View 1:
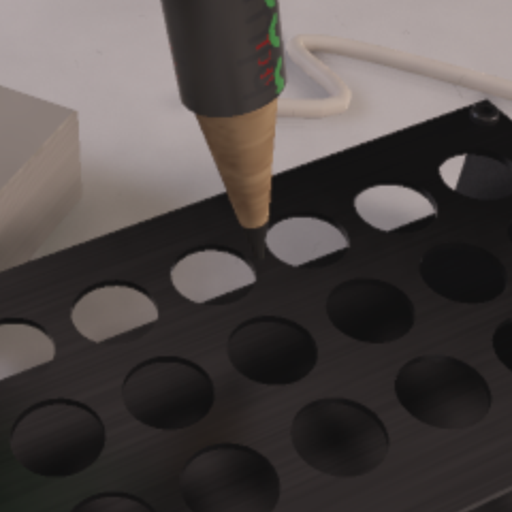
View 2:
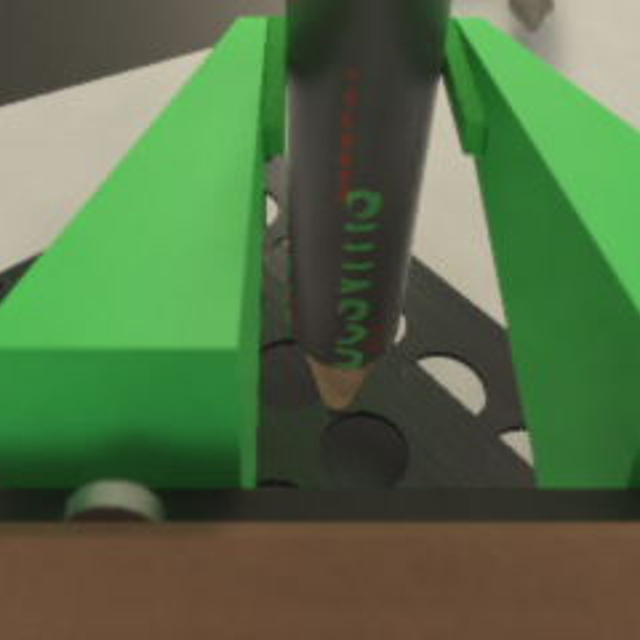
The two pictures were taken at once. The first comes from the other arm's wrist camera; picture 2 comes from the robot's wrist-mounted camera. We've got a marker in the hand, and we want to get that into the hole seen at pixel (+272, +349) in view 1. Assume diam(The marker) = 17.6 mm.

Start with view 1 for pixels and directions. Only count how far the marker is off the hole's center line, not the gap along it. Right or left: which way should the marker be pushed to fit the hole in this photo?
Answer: It should be pushed to the right.

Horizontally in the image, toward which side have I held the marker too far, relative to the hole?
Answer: The left.

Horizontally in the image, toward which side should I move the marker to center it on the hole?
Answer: The right.

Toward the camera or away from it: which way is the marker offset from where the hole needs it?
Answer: Away

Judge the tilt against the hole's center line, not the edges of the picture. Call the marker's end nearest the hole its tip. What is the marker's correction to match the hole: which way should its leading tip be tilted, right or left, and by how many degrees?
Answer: Left, 12 degrees

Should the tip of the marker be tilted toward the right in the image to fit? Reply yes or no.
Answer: no
